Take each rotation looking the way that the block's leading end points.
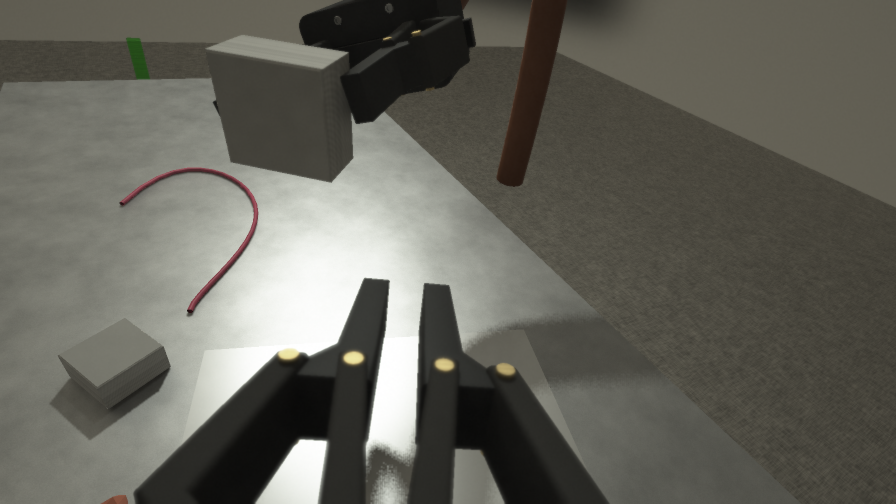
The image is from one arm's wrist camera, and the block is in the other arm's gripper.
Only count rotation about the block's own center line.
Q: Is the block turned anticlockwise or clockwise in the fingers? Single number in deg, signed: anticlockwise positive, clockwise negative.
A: 19

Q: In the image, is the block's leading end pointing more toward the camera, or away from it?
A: toward
